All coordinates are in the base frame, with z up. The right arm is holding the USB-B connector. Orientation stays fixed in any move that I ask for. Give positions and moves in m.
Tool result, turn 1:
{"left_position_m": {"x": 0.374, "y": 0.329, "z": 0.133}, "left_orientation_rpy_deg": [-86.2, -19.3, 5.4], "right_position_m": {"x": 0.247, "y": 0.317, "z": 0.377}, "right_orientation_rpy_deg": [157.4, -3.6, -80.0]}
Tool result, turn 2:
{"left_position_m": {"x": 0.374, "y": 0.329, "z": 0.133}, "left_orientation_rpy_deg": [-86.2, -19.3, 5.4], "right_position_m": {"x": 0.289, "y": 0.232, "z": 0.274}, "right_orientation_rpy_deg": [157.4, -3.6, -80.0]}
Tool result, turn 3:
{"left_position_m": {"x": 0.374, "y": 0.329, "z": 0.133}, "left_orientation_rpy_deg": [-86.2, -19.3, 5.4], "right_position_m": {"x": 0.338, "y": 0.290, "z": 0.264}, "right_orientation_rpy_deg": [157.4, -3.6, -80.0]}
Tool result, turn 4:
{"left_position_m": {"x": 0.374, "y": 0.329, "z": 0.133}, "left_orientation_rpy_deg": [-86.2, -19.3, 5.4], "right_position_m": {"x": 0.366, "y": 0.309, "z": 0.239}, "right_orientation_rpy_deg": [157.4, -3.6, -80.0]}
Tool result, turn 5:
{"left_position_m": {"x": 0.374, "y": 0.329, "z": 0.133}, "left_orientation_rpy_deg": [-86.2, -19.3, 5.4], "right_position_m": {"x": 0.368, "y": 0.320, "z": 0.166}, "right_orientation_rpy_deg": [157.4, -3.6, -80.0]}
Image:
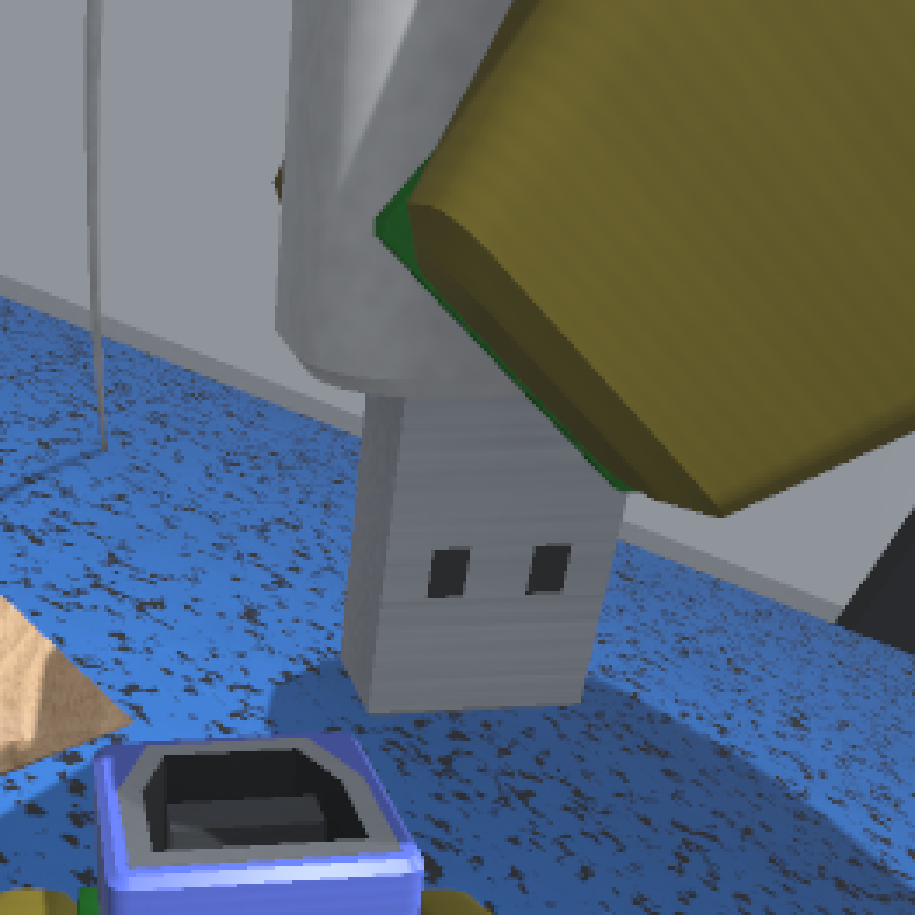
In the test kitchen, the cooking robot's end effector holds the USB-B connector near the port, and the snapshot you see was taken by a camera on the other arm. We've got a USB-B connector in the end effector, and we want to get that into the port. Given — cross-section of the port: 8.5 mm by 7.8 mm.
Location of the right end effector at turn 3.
{"x": 0.338, "y": 0.290, "z": 0.264}
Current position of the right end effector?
{"x": 0.368, "y": 0.320, "z": 0.166}
